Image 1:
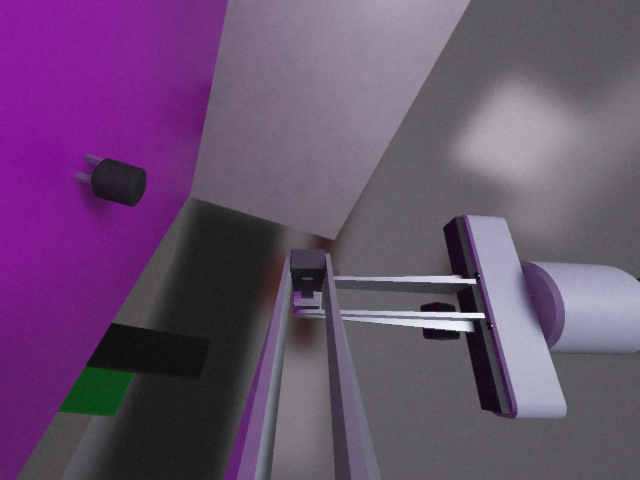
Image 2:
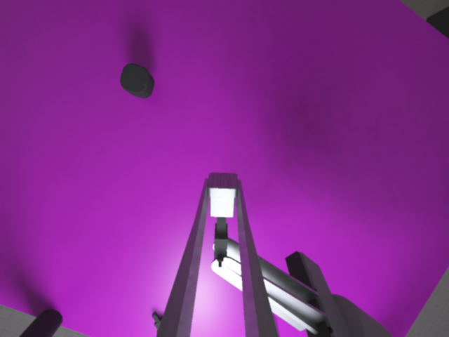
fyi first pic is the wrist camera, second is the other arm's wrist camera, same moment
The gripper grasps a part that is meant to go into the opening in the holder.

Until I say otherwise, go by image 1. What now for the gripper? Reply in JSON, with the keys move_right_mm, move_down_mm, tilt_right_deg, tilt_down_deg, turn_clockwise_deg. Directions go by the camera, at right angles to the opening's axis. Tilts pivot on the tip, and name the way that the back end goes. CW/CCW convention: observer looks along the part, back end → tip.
{"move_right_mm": 0.0, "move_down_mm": 0.0, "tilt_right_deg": 0, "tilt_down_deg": 0, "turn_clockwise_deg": 0}
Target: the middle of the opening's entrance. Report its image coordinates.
(307, 292)
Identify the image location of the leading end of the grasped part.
(307, 290)
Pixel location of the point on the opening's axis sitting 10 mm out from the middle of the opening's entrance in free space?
(307, 288)
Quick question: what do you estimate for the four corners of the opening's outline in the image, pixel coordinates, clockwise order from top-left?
(301, 286), (313, 286), (313, 298), (301, 298)
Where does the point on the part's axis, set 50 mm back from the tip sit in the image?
(308, 262)
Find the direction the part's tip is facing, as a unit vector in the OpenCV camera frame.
[-0.03, 0.45, 0.89]
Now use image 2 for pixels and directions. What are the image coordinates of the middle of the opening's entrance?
(221, 208)
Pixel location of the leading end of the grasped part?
(221, 214)
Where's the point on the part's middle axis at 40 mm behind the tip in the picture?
(220, 252)
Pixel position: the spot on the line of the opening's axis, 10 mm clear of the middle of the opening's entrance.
(221, 219)
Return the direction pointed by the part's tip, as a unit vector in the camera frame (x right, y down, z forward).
[0.02, -0.90, -0.44]
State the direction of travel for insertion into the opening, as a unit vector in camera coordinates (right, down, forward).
[0.02, -0.89, -0.45]
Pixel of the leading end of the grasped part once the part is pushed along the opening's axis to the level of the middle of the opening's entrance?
(221, 208)
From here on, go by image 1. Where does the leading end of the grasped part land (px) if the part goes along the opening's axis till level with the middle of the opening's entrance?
(307, 292)
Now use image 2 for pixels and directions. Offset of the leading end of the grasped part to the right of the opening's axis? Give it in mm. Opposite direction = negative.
0.0
